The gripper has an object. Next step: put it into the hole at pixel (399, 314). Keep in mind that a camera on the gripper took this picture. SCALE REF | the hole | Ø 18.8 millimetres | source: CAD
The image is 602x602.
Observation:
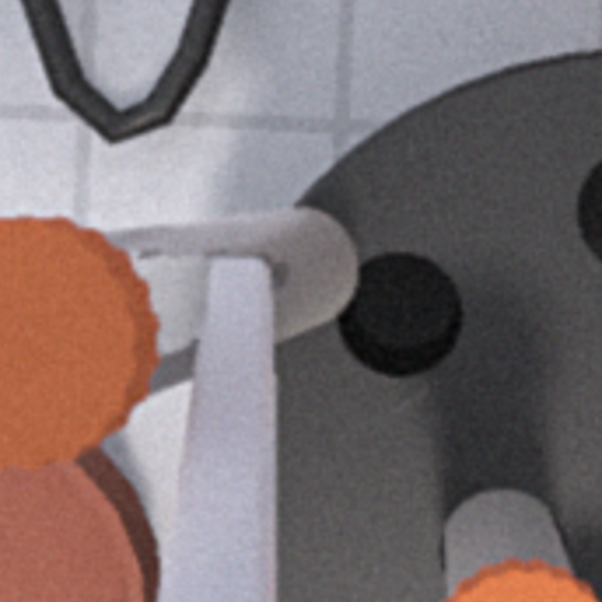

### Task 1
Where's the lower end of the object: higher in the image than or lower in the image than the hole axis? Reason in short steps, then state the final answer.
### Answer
Tip at (300, 267), hole at (399, 314)
Gap along the axis ≈ 8.4 mm
Pushed straight in, it lands at (304, 264)
Its miss has a component of 50.3 px up in the image
Scale that way ≈ 6.76 px/mm
Offset = 50.3 / 6.76 = 7.4 mm
Final answer: Higher
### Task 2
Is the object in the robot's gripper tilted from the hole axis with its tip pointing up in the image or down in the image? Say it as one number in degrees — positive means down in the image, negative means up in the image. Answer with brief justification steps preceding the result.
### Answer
Tip at (300, 267)
50 mm back along its center line: (196, 295)
If it were straight, that would be at (266, 290)
The difference has a component of 5.8 px down in the image
At about 8.83 px/mm, that's 5.8 / 8.83 = 0.7 mm
Its rear end leans asin(0.7 / 50) = 1° that way, so its tip points up in the image
Final answer: -1
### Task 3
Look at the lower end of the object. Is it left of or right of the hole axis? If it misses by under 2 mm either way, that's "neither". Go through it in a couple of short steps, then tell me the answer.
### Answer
Tip at (300, 267), hole at (399, 314)
Gap along the axis ≈ 8.4 mm
Pushed straight in, it lands at (304, 264)
Its miss has a component of 94.7 px left
Scale that way ≈ 6.77 px/mm
Offset = 94.7 / 6.77 = 14.0 mm
Final answer: Left
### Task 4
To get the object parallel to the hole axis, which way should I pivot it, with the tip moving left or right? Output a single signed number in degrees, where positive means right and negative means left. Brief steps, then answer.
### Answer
Tip at (300, 267)
50 mm back along its center line: (196, 295)
If it were straight, that would be at (266, 290)
The difference has a component of 70.8 px left
At about 8.8 px/mm, that's 70.8 / 8.8 = 8.0 mm
Its rear end leans asin(8.0 / 50) = 9° that way, so its tip points right
Final answer: -9
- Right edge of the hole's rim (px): (463, 315)
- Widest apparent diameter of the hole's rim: 127 px
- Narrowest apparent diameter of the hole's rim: 126 px
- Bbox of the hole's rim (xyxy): [336, 251, 463, 378]
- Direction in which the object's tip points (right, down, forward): [0.21, -0.04, 0.98]
